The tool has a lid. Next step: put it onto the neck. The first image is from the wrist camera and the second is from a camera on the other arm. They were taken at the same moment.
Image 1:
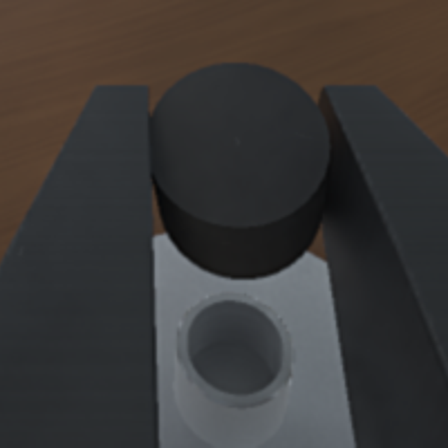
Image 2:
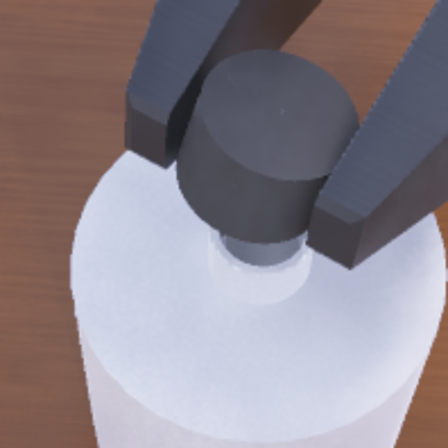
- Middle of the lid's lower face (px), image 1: (239, 196)
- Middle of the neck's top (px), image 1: (234, 345)
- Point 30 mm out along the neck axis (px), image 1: (249, 205)
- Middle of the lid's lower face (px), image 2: (251, 180)
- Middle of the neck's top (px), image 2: (262, 226)
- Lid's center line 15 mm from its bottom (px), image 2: (279, 115)
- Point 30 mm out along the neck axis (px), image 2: (271, 131)
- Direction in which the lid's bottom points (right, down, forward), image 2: [-0.22, 0.49, 0.84]
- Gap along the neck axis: 25 mm
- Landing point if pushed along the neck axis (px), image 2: (245, 255)
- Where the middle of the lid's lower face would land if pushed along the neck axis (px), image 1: (228, 308)
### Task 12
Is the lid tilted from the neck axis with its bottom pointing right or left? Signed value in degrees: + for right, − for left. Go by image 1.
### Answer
4
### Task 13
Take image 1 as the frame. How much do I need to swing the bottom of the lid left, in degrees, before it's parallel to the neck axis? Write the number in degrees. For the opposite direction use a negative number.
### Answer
4
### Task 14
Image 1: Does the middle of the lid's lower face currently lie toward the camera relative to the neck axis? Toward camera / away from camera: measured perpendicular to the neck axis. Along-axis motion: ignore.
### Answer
No
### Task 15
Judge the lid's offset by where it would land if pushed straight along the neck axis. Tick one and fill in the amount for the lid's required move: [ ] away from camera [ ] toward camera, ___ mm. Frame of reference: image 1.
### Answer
Toward camera, 6 mm
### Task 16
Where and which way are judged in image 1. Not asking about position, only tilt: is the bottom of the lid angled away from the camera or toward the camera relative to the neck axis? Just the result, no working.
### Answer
Away
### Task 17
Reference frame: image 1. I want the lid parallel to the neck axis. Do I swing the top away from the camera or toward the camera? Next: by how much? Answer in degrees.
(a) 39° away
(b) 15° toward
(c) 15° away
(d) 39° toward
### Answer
c
